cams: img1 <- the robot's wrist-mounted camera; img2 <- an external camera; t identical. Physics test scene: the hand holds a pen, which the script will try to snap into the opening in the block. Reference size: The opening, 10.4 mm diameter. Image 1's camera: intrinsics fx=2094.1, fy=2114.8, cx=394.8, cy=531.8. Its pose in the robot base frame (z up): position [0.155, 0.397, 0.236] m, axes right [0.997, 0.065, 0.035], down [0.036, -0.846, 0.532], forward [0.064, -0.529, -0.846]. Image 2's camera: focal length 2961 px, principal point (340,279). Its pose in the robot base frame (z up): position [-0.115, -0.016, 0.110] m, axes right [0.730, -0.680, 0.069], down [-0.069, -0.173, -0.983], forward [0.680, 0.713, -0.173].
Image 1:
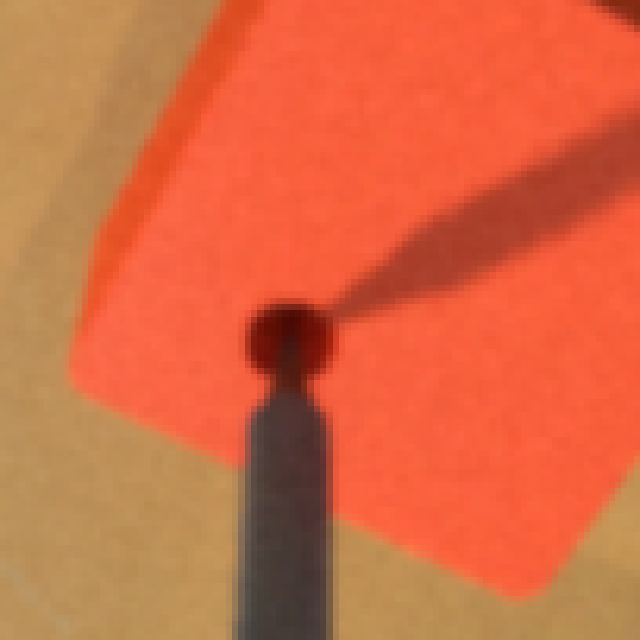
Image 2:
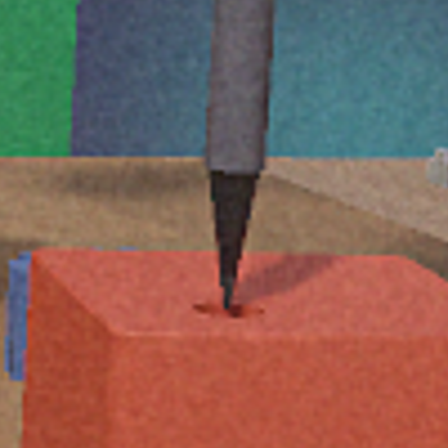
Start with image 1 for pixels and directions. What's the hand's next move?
It's lined up and straight, so push it straight in.
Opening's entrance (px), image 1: (290,342)
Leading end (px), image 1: (290,339)
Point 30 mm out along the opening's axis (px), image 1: (288,485)
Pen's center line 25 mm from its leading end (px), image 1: (287,456)
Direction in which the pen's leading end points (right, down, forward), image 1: [-0.03, -0.53, 0.85]
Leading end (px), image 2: (226,308)
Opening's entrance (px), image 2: (228,309)
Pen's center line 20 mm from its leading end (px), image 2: (234,168)
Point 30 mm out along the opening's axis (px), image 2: (241,99)
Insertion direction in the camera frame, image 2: [-0.07, 0.98, 0.17]
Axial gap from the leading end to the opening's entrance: 0.2 mm
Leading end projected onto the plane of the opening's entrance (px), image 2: (226,309)
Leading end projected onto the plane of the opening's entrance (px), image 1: (290,339)
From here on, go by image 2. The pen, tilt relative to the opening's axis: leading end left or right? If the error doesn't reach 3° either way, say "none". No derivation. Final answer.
none
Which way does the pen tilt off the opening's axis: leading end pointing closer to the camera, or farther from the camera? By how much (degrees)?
0°
